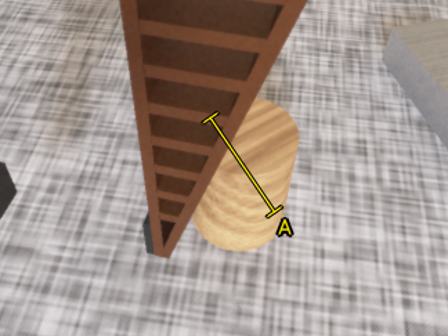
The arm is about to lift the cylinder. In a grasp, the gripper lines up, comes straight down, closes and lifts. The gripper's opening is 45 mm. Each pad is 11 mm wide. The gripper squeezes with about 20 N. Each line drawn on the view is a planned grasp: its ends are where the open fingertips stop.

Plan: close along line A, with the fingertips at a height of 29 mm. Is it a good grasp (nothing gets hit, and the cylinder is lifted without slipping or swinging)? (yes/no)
yes
